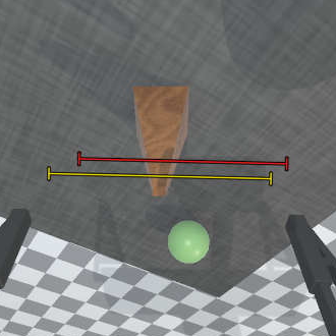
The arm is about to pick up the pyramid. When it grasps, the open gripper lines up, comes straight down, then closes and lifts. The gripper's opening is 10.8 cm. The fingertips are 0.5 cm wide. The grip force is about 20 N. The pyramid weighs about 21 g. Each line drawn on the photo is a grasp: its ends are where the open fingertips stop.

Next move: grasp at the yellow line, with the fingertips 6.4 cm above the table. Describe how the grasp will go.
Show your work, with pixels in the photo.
Open fingertips: (48, 173) and (270, 178)
Way in: clear.
The fingers overlap it by 1.1 cm from their tips.
Width at the pads: 0.9 cm
Once gripped, the pads press on it about 10° from head-on.
Weight: about 21 g
Center of mass: (161, 129), 0.0 cm horizontally from the middle of where it's gripped
The pads can hold that.
Answer: It's held firmly, and lifts cleanly.
